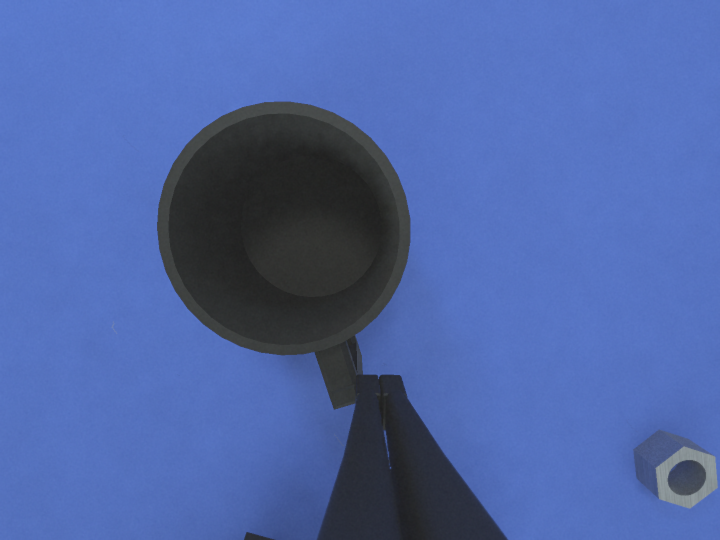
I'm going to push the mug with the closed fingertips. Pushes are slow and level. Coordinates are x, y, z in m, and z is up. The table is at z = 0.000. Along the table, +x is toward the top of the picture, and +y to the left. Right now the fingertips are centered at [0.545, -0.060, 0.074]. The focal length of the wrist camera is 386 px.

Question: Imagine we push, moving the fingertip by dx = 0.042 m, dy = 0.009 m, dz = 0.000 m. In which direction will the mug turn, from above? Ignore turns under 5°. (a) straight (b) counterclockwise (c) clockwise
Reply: b

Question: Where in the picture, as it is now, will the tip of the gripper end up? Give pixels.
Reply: [351, 274]
